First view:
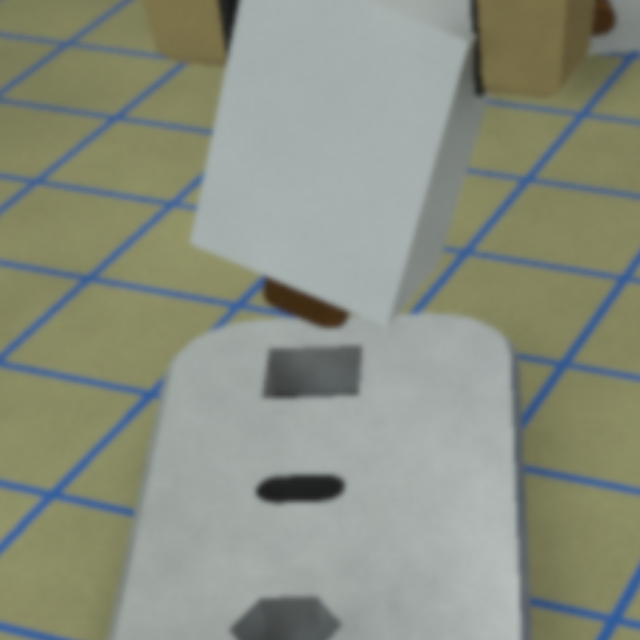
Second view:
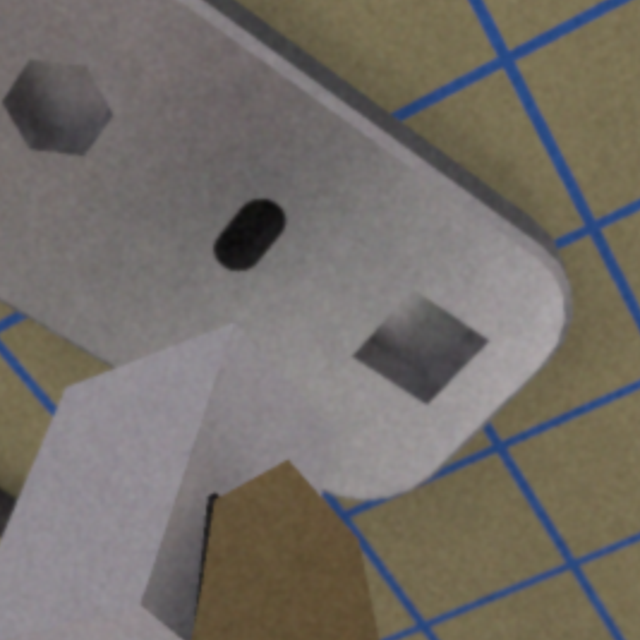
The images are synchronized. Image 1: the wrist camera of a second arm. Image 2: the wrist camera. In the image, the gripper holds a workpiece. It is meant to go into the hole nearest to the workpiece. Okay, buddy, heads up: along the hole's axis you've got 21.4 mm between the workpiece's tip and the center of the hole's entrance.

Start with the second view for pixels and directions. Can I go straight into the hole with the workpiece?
Not yet. Tilt the workpiece's back end 9° right and 16° towards the camera, pivoting on its tip. Turn it 19° counterclockwise, as seen from its back end. Move the workpiece 1.8 mm right and 1.9 mm towards the camera. Then slide it straight in.
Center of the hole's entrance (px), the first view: (300, 488)
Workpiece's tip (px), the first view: (304, 308)
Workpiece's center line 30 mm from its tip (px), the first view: (378, 15)
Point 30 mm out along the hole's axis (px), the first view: (268, 225)
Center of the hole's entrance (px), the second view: (249, 235)
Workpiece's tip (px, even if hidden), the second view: (216, 360)
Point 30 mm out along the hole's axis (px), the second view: (232, 398)
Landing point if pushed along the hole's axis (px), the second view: (230, 249)
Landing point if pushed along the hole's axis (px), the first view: (324, 491)
